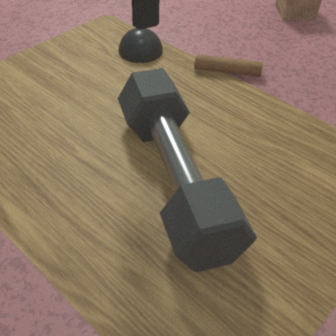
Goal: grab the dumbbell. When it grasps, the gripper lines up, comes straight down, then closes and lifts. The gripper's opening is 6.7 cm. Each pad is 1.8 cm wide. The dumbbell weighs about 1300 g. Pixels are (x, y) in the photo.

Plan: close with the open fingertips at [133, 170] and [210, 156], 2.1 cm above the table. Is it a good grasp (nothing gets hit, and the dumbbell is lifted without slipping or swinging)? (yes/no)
yes
